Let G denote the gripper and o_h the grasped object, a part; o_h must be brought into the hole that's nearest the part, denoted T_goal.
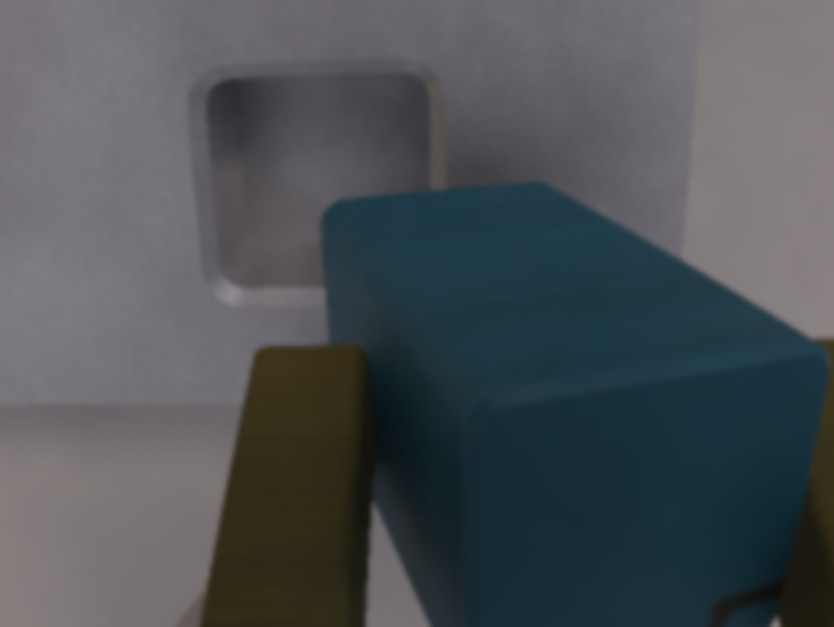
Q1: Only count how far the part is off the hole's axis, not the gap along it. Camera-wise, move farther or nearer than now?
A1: Nearer
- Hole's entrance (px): (317, 187)
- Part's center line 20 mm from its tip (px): (504, 373)
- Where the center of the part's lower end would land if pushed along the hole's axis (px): (443, 260)
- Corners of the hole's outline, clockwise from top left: (200, 82), (429, 73), (431, 290), (218, 294)
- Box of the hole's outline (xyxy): [200, 73, 431, 294]
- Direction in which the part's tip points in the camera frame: [-0.29, -0.43, 0.85]
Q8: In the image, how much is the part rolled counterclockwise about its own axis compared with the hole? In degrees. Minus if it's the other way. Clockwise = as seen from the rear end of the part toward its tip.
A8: +1
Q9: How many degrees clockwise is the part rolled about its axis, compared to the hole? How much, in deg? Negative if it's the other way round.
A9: -1
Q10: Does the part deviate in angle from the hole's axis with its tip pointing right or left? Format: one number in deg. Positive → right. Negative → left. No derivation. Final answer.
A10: -16
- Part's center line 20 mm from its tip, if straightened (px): (444, 379)
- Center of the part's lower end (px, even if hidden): (443, 303)
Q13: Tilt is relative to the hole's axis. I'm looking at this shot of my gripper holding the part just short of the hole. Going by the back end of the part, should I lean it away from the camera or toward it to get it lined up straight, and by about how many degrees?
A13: Away from the camera, 5°
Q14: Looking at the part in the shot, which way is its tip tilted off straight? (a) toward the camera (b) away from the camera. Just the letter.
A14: b
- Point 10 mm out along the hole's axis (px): (306, 206)
